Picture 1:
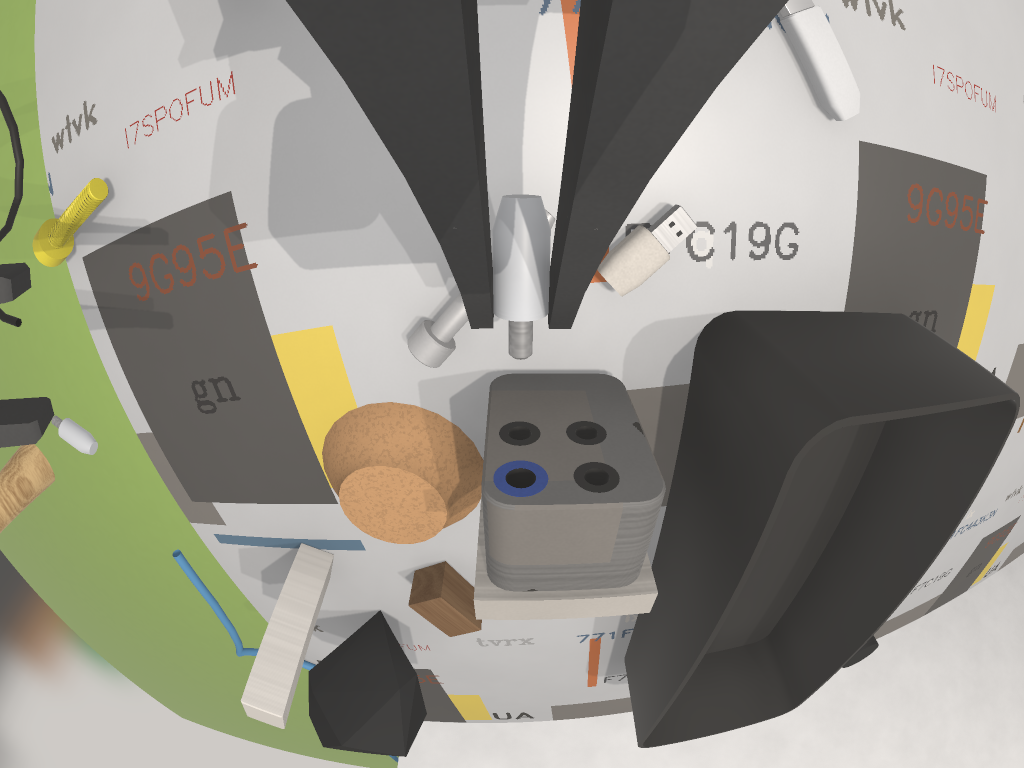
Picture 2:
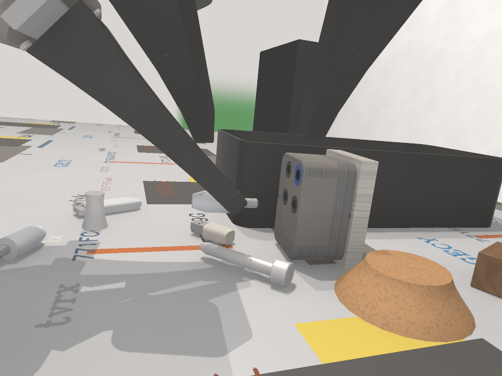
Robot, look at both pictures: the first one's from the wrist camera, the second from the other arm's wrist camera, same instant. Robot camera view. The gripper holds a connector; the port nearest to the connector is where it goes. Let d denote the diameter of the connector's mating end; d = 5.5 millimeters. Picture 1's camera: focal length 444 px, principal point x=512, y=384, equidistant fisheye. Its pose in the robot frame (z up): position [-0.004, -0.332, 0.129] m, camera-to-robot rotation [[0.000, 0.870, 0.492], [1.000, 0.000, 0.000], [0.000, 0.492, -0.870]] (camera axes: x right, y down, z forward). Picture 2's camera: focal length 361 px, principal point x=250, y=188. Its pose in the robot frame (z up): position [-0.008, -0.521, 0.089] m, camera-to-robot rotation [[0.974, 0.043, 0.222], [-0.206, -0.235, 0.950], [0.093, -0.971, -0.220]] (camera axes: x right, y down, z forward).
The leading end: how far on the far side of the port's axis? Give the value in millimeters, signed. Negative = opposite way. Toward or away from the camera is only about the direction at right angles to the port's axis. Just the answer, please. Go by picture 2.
0.0

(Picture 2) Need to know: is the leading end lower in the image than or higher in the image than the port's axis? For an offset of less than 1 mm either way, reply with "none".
none

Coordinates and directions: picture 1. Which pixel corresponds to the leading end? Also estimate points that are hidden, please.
x=520, y=356

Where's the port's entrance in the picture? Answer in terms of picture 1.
x=519, y=433

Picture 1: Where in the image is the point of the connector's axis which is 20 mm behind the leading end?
x=521, y=272

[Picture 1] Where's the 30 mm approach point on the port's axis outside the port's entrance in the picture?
x=520, y=323

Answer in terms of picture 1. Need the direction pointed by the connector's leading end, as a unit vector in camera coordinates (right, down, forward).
[0.00, 0.87, 0.50]

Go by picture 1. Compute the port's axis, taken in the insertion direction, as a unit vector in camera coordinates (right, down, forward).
[0.00, 0.87, 0.49]

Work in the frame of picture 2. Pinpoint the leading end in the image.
x=257, y=203

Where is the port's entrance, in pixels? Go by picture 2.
x=294, y=204

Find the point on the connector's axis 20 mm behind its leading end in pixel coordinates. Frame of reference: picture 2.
x=222, y=201

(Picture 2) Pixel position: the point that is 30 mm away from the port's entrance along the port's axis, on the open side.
x=243, y=202

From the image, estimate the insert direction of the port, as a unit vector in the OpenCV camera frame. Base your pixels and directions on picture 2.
[0.97, 0.04, 0.22]

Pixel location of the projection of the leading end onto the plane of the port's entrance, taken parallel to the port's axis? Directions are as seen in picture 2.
x=294, y=204

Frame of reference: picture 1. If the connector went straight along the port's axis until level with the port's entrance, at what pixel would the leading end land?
x=519, y=433
